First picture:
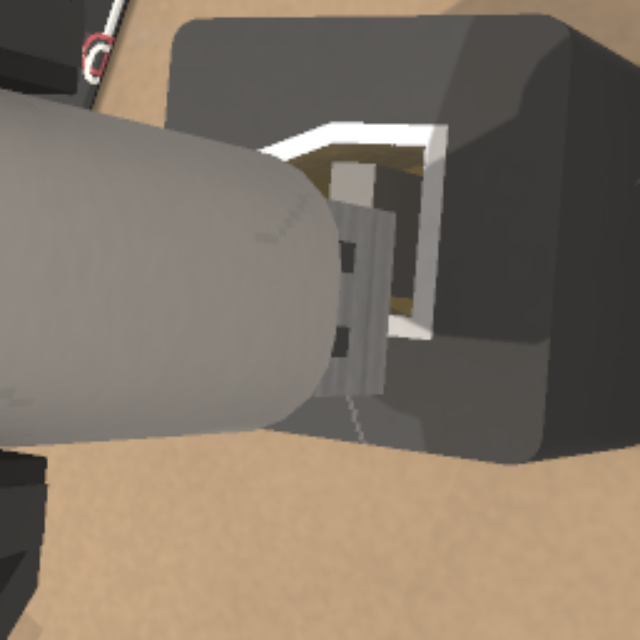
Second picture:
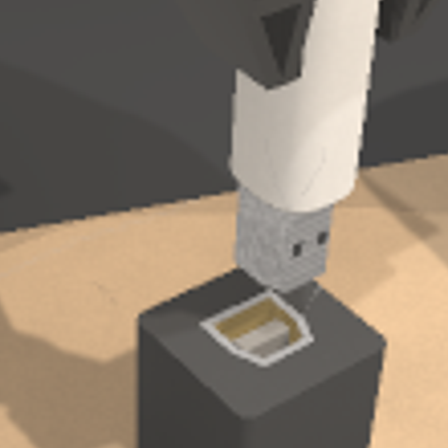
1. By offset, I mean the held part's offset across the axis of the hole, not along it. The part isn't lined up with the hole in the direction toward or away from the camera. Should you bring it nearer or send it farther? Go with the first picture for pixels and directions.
Farther

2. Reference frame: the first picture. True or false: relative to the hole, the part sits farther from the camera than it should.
False

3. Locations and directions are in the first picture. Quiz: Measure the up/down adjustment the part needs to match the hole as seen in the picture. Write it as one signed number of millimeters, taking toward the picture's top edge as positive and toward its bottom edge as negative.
+3 mm

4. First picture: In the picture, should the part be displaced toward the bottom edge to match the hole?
No
